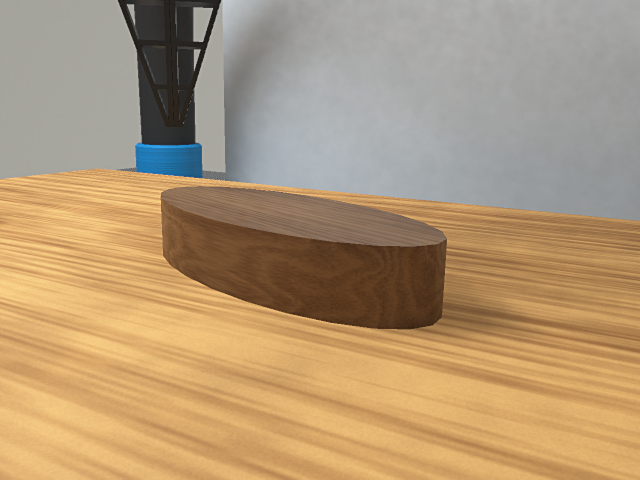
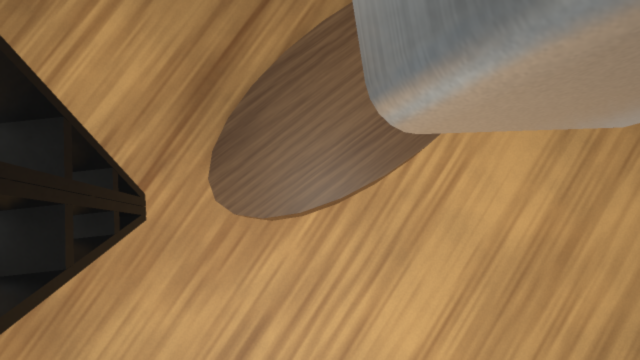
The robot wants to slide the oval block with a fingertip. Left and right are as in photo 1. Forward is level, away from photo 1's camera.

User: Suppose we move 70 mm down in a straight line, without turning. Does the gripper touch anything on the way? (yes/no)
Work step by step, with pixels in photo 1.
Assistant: Path of the gripper's tip: (174, 126) to (178, 240)
Height above the table: 65 mm to -5 mm
After 66 mm, a finger hits the table at (178, 230).
Answer: yes
